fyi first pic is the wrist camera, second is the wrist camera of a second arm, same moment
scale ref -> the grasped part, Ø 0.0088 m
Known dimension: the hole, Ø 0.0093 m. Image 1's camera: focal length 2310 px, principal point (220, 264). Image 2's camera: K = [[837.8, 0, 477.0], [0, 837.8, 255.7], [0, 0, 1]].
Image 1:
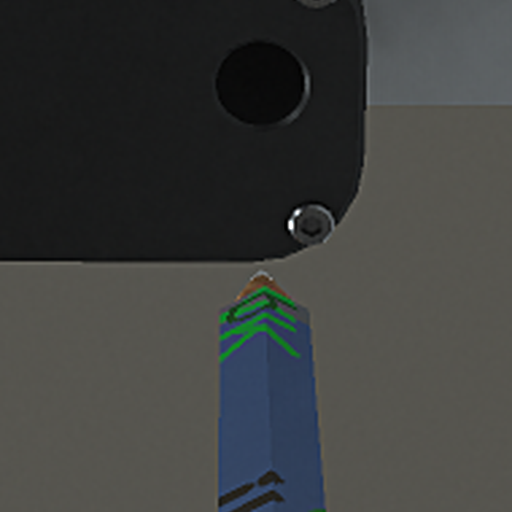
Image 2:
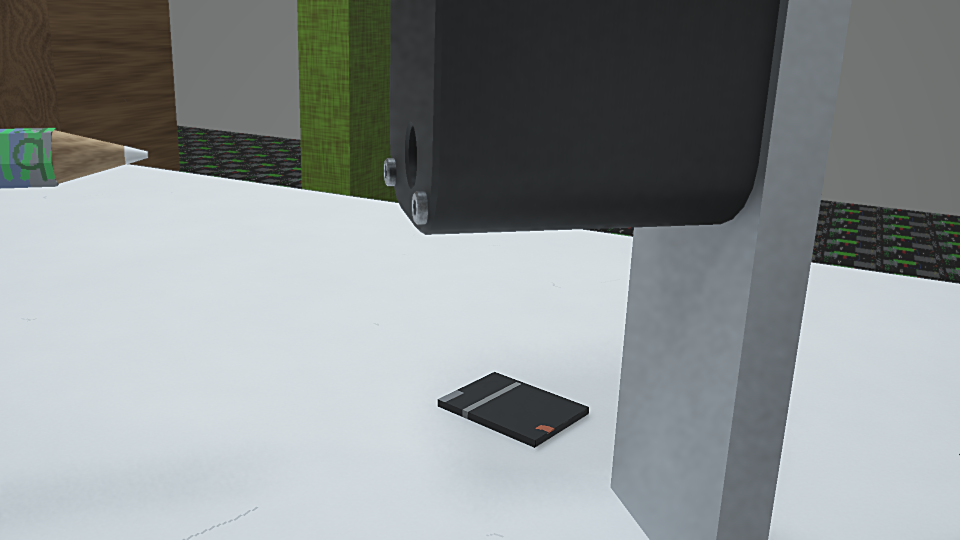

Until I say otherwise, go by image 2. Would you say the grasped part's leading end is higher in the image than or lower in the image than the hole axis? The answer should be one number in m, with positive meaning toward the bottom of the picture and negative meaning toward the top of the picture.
-0.0005
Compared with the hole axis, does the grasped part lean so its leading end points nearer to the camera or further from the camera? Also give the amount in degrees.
Further, 3°
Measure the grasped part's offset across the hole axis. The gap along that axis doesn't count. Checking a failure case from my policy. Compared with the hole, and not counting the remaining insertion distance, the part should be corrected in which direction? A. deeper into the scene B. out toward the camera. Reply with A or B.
B
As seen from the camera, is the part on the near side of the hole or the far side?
far
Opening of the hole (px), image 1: (260, 85)
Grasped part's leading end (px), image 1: (261, 274)
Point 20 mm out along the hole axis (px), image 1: (261, 164)
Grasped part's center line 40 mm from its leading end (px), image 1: (270, 496)
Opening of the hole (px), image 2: (410, 155)
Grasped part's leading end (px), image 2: (147, 154)
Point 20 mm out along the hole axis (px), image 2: (278, 156)
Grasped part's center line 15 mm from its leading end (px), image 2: (33, 157)
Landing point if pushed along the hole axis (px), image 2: (407, 152)
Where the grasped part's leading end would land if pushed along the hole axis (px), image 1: (259, 109)
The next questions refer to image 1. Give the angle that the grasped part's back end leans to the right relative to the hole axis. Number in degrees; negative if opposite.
+1
